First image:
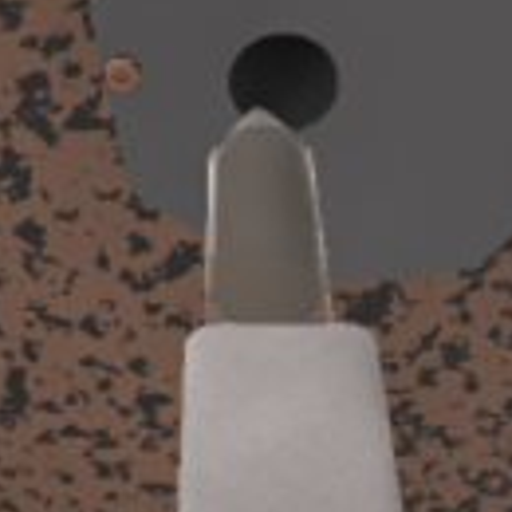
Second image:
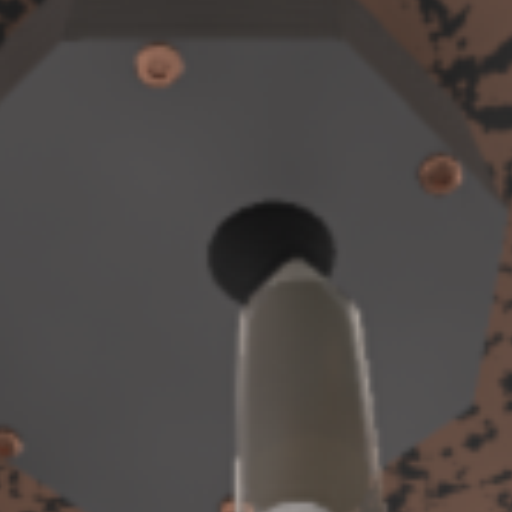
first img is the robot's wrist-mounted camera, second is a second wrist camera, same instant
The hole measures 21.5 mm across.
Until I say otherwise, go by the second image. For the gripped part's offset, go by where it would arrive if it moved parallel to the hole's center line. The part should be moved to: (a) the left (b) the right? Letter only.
a
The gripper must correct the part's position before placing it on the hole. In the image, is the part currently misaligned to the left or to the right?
To the right
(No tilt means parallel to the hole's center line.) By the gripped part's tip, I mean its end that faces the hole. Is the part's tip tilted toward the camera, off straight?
No.
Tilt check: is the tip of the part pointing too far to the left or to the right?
right
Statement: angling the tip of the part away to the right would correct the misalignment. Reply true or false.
false
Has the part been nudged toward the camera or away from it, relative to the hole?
Toward it
